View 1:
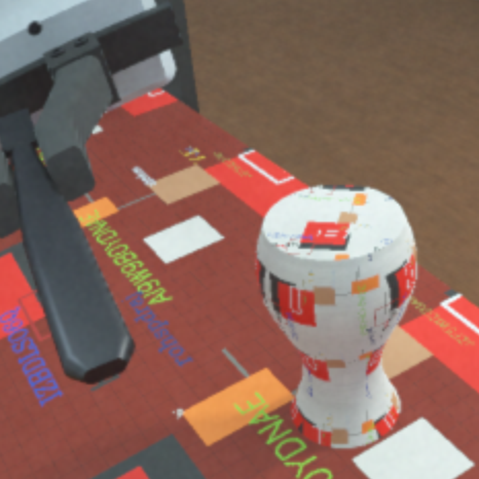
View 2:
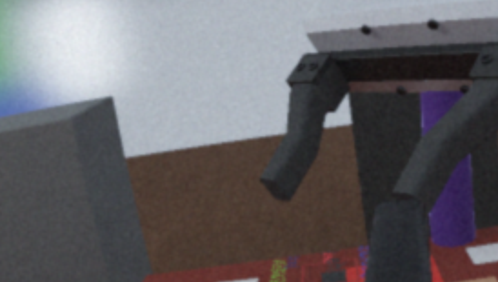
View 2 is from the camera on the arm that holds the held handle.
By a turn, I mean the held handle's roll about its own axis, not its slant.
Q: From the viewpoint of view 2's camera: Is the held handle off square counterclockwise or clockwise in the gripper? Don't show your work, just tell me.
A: Counterclockwise
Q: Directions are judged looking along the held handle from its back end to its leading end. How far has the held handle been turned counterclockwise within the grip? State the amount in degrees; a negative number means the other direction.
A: 9
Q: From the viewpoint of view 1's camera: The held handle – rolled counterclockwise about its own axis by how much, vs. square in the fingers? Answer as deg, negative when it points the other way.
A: -9
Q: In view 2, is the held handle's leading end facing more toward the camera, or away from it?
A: Away
